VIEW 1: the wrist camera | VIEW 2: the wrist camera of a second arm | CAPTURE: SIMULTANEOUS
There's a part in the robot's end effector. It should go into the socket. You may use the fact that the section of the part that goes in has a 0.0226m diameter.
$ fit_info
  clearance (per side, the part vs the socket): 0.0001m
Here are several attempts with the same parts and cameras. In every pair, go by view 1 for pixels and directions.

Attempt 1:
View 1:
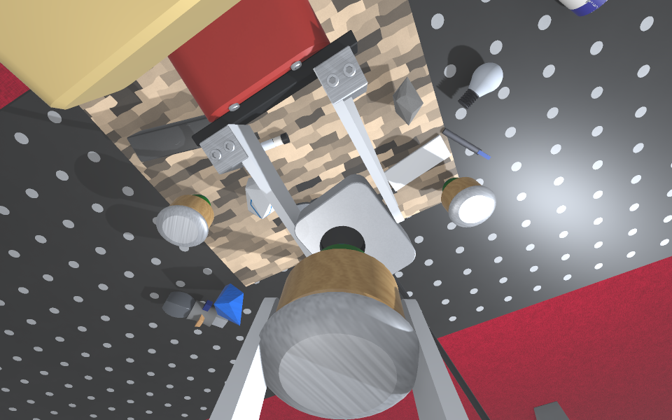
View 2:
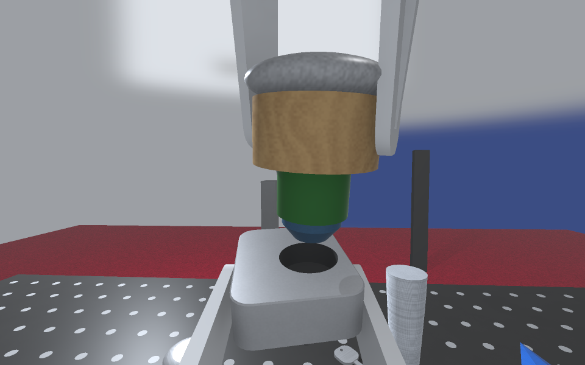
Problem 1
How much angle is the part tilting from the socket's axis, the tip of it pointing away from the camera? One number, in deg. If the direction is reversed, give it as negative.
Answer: -2

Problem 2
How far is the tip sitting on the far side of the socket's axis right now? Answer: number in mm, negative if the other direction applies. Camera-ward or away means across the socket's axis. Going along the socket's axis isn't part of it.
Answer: 2

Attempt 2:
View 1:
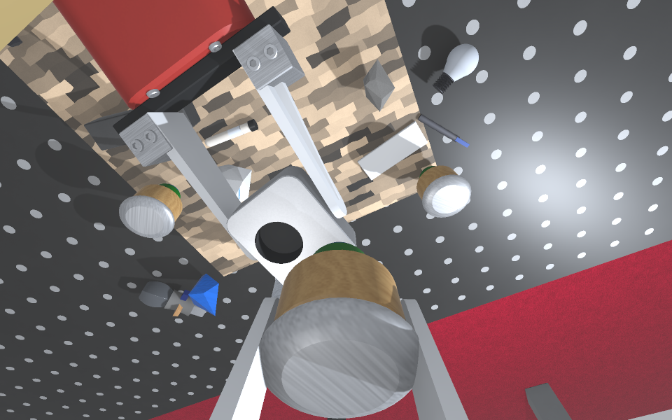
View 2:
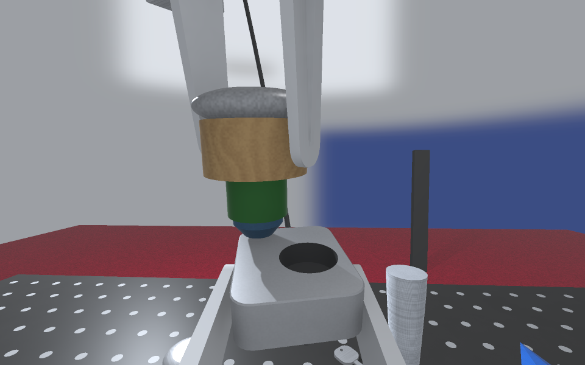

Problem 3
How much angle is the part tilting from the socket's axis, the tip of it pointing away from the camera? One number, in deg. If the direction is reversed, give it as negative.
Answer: -2

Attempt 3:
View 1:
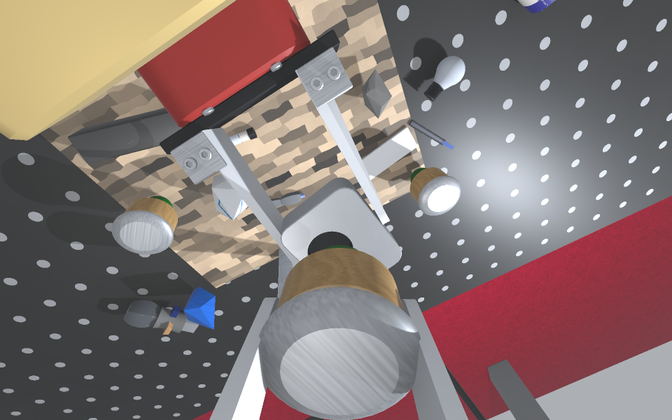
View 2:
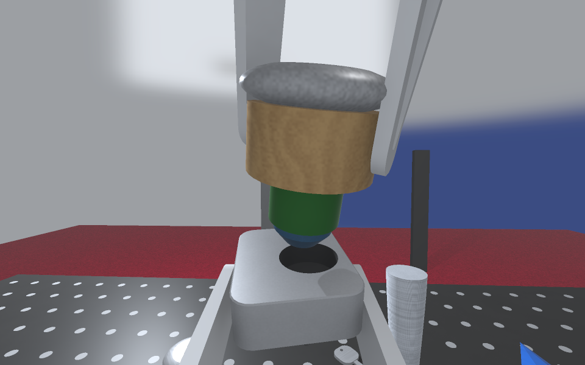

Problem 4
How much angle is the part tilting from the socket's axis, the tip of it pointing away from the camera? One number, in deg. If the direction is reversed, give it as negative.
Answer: 4

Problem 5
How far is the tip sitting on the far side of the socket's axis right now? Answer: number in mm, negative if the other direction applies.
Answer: 2

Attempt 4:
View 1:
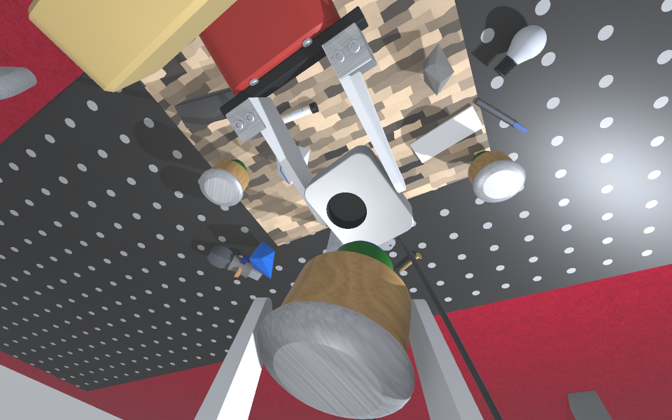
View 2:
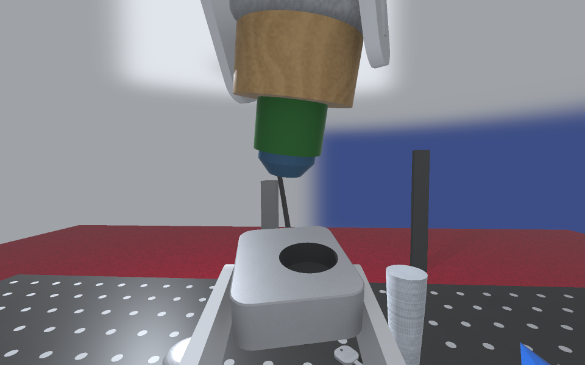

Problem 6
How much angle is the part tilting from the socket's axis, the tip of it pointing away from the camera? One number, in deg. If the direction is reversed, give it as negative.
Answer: -4

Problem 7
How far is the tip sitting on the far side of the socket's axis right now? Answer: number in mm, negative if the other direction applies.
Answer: 4

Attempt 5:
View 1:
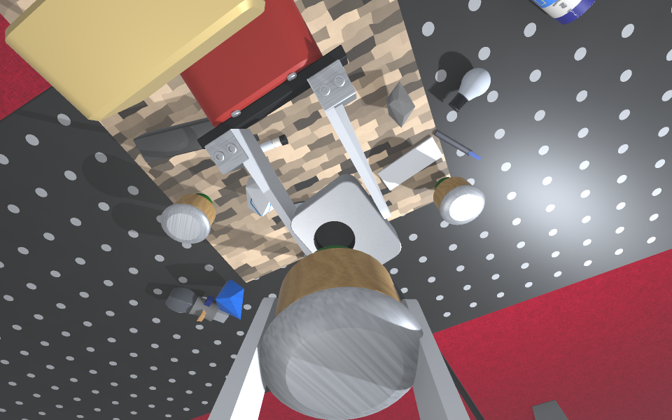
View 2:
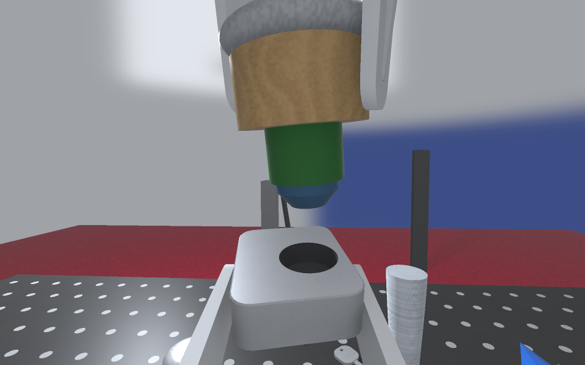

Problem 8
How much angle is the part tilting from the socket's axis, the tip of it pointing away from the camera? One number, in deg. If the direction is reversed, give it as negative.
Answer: 0

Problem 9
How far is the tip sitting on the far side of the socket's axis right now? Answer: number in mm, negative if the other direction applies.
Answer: 0

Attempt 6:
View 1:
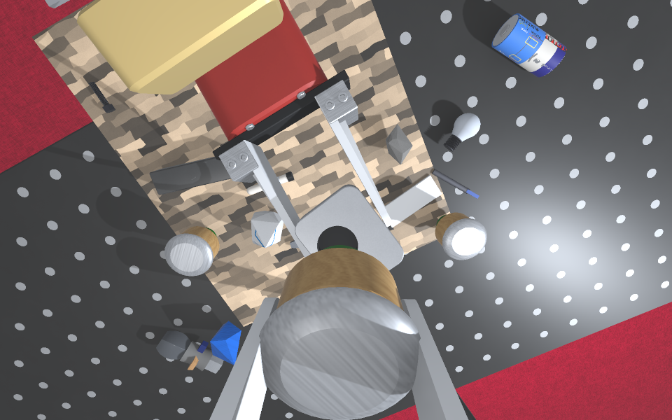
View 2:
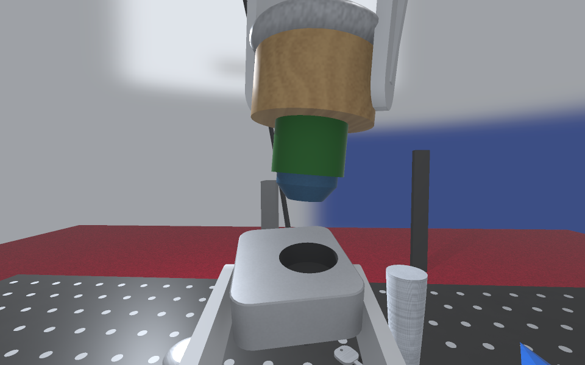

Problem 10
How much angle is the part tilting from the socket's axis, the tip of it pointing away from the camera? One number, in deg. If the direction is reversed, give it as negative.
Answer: -12

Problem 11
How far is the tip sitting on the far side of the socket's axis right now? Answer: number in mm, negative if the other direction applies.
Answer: 1
